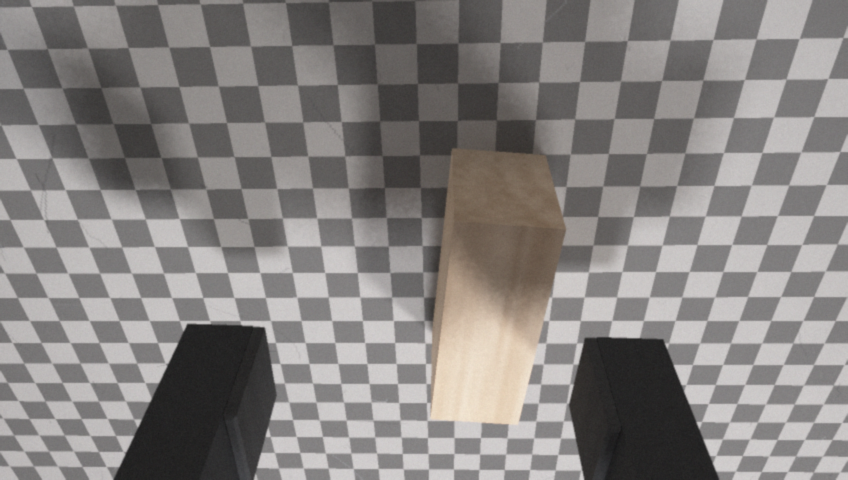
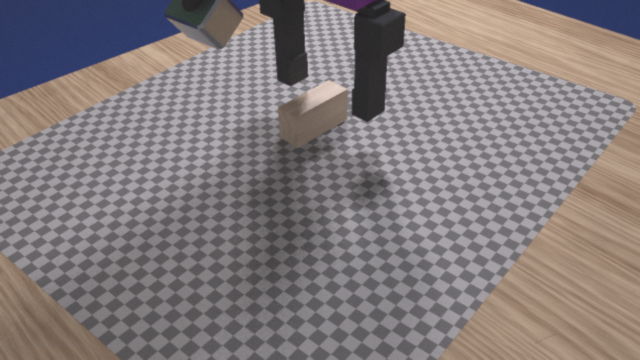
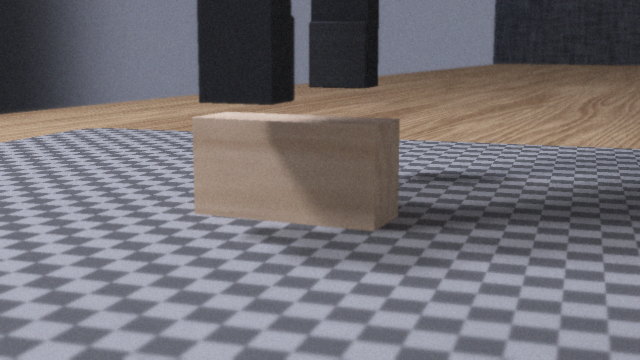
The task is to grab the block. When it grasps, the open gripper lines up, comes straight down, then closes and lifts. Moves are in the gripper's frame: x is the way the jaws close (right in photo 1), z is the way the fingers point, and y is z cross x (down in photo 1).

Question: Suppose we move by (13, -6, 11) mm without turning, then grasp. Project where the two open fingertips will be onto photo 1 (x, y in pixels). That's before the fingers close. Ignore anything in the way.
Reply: (340, 303) and (631, 312)

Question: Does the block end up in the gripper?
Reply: Yes

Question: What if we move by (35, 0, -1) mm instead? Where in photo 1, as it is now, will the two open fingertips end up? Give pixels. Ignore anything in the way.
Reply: (444, 370) and (751, 380)

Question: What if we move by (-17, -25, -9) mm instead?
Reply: (140, 294) and (508, 306)

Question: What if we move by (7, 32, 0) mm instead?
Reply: (319, 458) and (585, 467)
